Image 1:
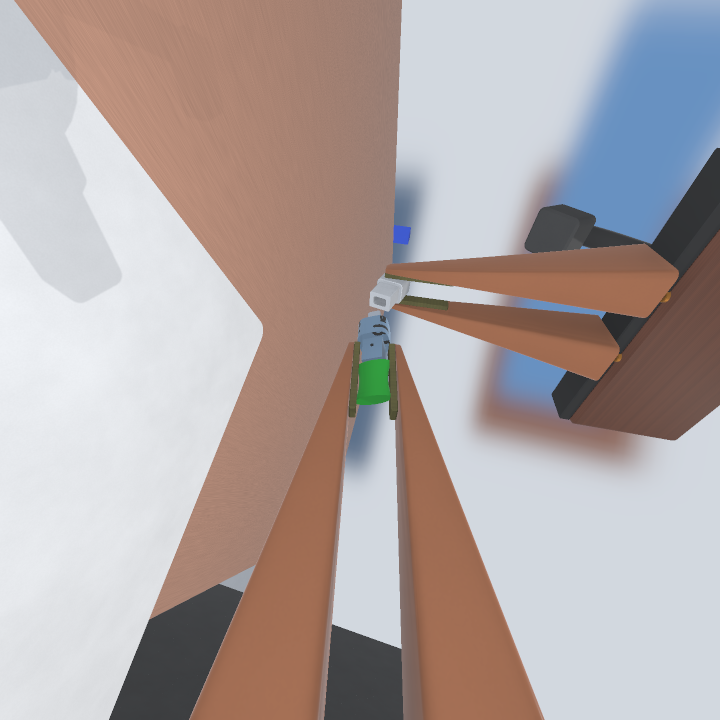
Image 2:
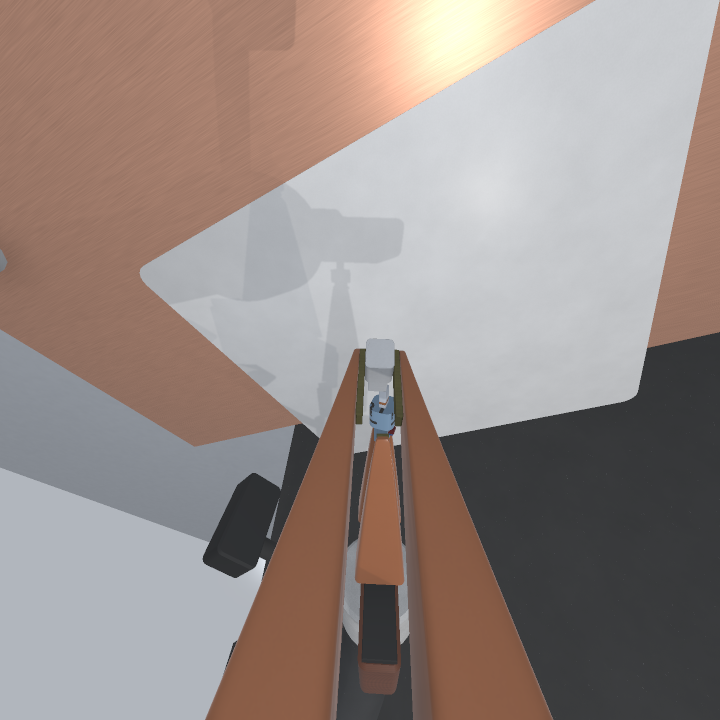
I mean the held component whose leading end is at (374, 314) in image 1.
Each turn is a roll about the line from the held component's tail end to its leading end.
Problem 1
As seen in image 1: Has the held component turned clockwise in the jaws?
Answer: no
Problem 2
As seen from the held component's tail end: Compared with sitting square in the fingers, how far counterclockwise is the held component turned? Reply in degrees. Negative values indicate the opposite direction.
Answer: 18.1
